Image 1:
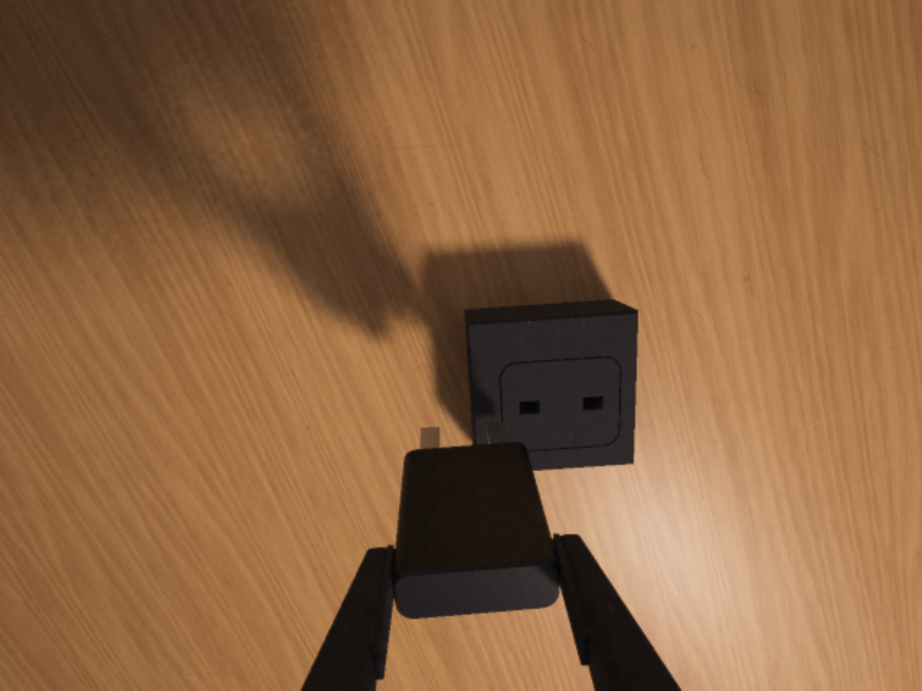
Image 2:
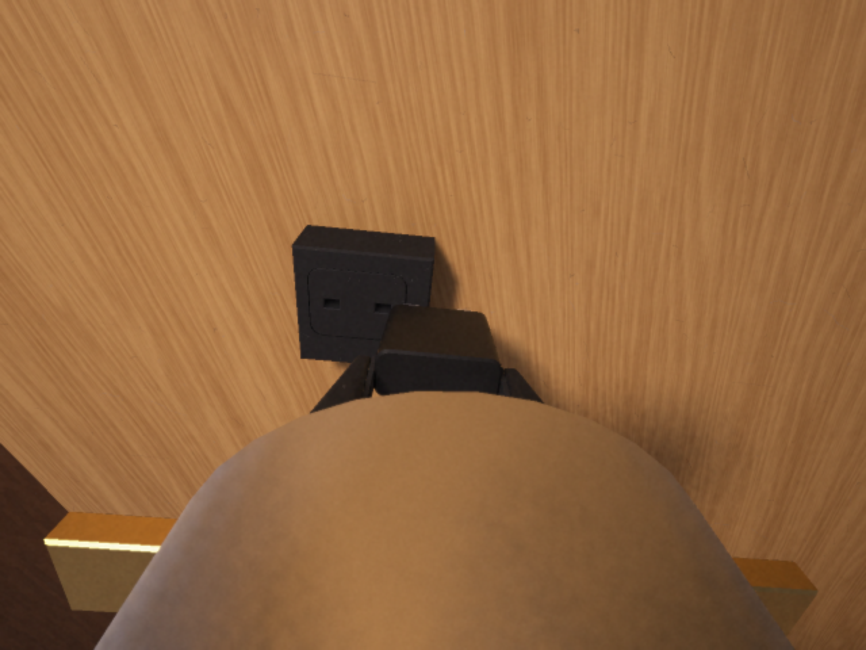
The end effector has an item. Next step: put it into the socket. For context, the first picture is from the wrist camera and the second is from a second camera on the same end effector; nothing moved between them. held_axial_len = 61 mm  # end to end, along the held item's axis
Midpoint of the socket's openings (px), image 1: [560, 405]
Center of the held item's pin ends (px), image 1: [463, 428]
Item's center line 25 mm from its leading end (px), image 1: [467, 479]
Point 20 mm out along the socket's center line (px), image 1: [575, 429]
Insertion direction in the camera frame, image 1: [-0.02, -0.25, 0.97]
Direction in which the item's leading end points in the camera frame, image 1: [-0.05, -0.43, 0.90]
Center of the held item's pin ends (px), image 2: [437, 311]
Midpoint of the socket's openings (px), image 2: [357, 306]
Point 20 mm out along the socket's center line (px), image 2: [349, 331]
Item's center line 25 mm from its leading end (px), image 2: [437, 333]
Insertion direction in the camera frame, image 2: [0.01, -0.53, 0.85]
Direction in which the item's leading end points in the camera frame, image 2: [0.01, -0.35, 0.94]
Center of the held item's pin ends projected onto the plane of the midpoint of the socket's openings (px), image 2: [437, 305]
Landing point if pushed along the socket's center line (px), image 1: [462, 422]

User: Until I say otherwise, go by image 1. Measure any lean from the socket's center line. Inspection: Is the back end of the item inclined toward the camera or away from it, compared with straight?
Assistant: The back end is inclined 11° away from the camera.

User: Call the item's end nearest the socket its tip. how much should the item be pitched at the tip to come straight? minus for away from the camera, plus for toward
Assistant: -11°

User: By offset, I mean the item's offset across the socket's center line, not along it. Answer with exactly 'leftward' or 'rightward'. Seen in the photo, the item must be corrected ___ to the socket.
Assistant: rightward

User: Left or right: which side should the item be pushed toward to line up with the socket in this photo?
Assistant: right

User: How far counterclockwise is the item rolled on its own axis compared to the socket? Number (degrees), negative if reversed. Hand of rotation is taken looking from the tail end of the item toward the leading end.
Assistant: 0

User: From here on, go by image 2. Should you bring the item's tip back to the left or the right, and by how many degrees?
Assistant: The left, 2°

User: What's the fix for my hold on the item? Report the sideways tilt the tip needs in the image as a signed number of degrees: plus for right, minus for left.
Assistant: -2°
